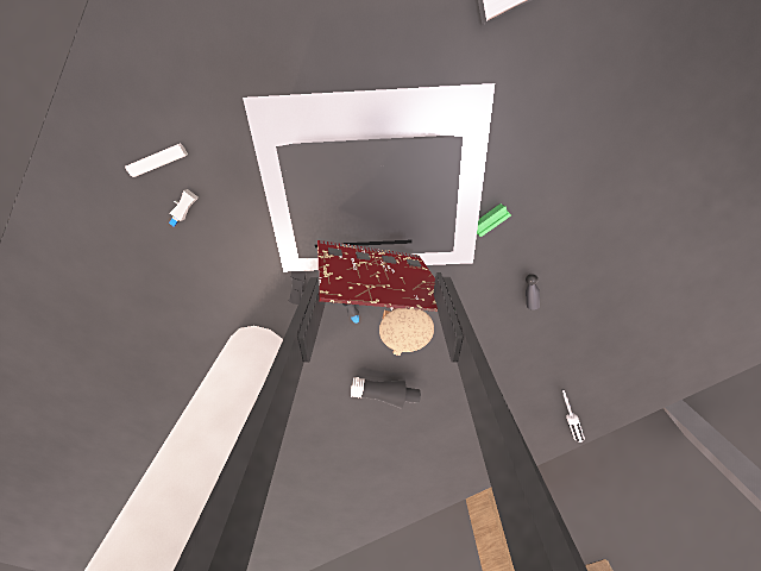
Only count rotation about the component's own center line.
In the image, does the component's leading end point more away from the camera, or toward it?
away
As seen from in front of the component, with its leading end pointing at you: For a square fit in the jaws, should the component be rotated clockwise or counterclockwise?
clockwise
